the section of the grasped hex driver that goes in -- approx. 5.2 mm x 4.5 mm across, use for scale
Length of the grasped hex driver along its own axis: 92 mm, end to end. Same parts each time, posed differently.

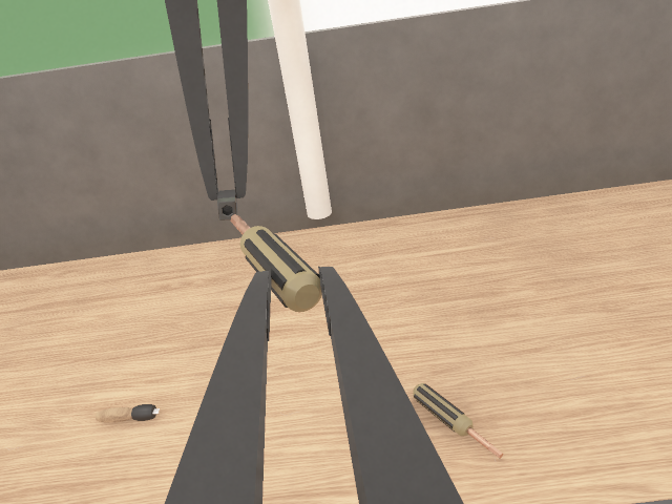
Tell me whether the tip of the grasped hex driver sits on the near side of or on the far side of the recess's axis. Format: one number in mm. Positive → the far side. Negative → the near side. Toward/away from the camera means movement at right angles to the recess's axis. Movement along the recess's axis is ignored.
0.3
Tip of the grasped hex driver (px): (234, 218)
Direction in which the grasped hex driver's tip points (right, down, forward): [-0.45, -0.35, 0.82]

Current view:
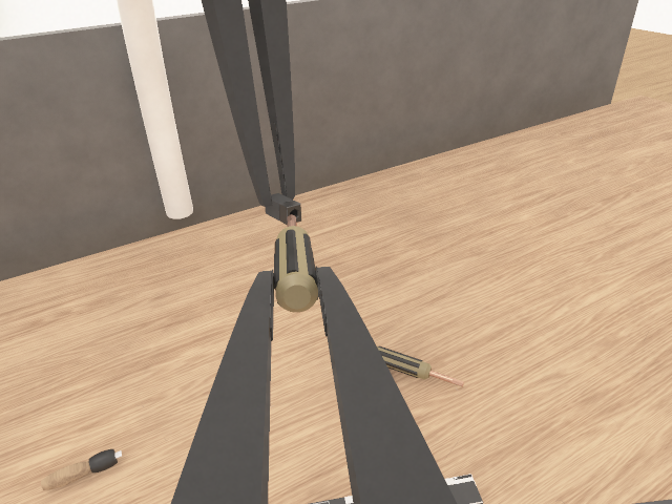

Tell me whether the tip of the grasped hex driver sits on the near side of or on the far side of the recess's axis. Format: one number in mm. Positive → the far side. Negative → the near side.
-3.5

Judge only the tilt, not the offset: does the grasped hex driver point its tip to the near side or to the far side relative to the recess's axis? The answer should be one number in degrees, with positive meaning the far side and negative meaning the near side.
28
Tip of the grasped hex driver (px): (291, 218)
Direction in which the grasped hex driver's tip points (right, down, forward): [-0.10, -0.35, 0.93]

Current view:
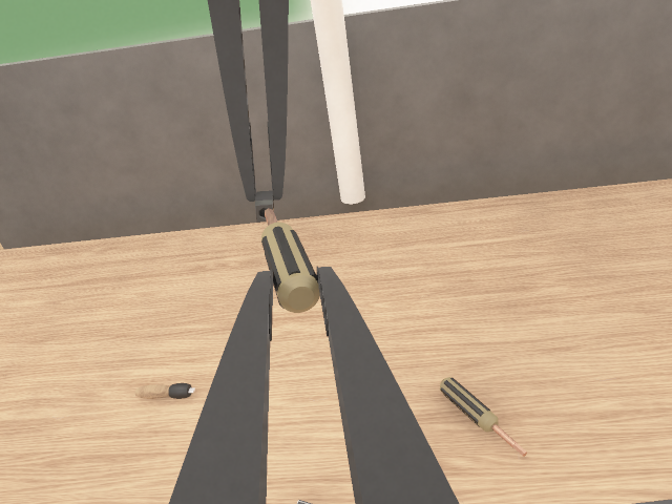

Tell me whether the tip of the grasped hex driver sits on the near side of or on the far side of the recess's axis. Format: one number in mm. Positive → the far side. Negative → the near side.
-5.1

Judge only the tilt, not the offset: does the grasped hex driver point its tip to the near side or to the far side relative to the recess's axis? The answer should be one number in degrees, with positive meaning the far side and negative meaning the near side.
1
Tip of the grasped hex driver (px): (268, 212)
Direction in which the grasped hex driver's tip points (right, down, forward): [-0.24, -0.39, 0.89]

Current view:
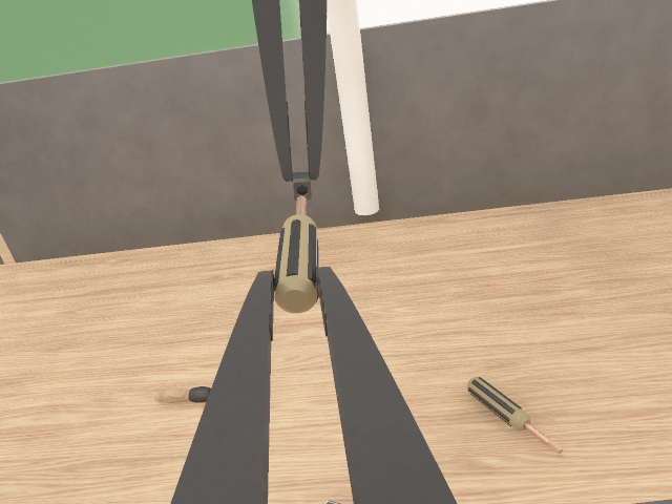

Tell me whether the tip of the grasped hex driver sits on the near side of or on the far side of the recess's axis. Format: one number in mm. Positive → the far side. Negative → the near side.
1.0

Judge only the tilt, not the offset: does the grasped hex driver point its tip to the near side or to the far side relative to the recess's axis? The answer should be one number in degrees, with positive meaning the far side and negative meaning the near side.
-7
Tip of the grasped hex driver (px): (301, 199)
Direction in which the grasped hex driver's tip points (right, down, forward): [-0.03, -0.48, 0.88]

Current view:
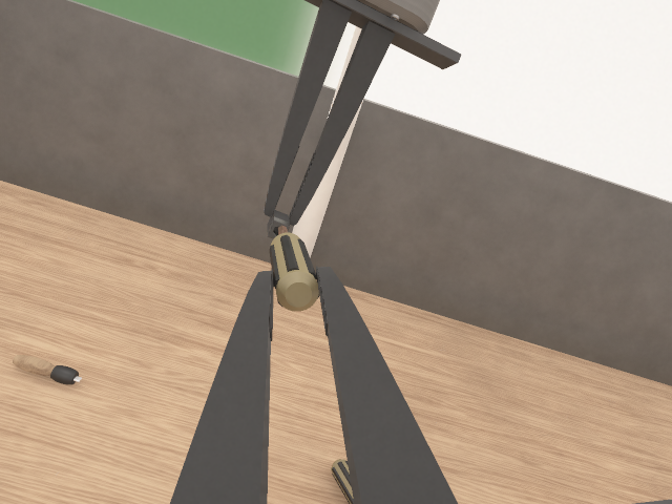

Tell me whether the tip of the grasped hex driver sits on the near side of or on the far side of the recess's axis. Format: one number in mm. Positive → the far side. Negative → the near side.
-4.1

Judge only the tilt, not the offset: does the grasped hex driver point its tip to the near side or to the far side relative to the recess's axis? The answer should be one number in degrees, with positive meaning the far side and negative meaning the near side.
2
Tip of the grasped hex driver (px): (282, 229)
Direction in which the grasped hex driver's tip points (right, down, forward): [-0.16, -0.28, 0.95]

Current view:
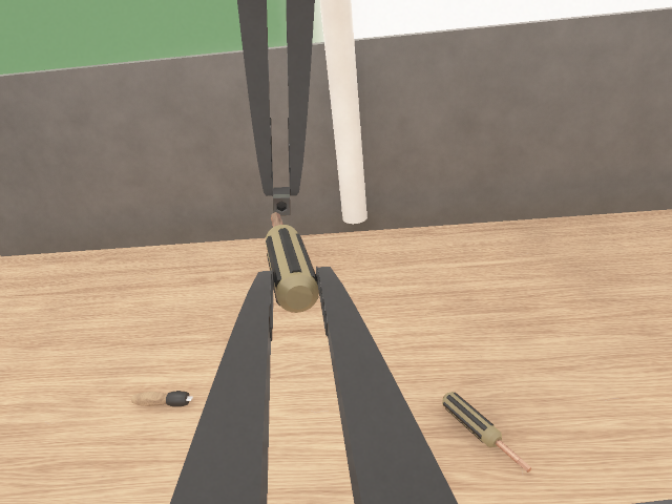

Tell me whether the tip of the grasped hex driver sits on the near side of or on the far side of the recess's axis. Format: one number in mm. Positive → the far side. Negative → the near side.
0.9

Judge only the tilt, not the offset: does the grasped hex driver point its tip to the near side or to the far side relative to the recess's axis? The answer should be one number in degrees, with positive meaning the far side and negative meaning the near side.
-1
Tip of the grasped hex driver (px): (275, 216)
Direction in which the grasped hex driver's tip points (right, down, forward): [-0.20, -0.37, 0.91]
